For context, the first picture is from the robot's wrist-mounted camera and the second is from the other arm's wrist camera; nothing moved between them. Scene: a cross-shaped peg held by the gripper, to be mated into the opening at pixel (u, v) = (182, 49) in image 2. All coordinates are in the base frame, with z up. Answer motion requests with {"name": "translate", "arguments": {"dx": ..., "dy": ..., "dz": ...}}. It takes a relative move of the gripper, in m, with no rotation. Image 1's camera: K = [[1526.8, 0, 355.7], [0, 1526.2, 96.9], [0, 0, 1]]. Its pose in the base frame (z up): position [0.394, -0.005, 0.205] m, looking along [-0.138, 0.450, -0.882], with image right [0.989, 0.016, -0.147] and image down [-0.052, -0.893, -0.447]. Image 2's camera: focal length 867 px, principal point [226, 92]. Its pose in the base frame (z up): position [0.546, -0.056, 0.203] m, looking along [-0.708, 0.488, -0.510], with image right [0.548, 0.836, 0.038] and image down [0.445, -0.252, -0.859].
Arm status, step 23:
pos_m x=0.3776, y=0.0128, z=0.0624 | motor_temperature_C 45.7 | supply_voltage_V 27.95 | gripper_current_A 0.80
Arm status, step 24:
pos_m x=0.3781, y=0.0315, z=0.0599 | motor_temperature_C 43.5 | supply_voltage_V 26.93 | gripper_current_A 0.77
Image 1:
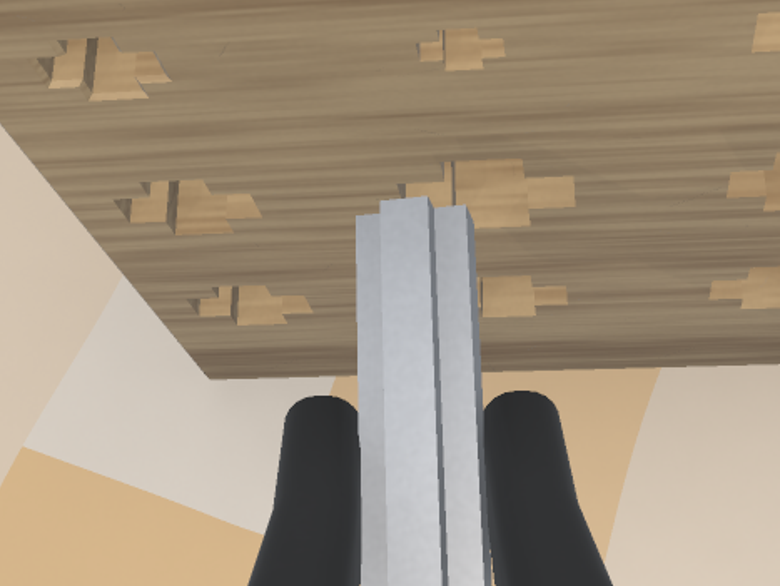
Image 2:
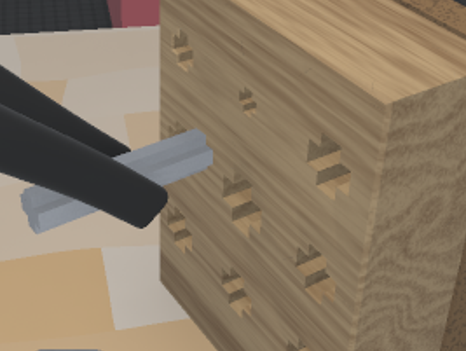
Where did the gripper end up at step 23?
x=0.3776, y=0.0128, z=0.0624

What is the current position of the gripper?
x=0.3781, y=0.0315, z=0.0599

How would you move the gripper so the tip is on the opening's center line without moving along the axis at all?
{"name": "translate", "arguments": {"dx": -0.0286, "dy": 0.0000, "dz": 0.0152}}

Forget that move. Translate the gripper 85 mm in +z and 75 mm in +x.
{"name": "translate", "arguments": {"dx": 0.0750, "dy": 0.0000, "dz": 0.0850}}
